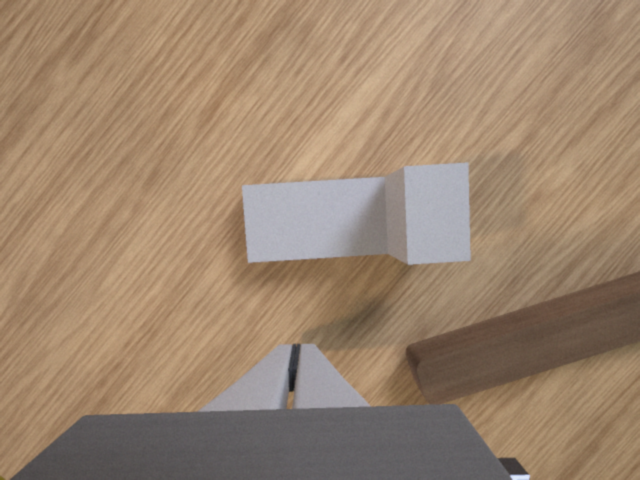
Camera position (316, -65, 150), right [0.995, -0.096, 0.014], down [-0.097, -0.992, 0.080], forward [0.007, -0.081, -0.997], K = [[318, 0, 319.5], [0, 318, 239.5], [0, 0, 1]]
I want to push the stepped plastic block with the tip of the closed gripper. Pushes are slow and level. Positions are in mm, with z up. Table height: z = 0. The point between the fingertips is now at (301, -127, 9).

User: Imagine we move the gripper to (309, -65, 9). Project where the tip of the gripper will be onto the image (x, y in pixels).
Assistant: (300, 215)

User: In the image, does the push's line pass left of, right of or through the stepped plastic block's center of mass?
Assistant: Left of it

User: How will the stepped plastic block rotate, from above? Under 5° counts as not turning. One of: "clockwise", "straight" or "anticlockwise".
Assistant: clockwise

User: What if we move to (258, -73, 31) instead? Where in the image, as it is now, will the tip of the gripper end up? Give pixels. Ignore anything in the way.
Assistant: (163, 248)

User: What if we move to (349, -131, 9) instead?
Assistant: (402, 351)
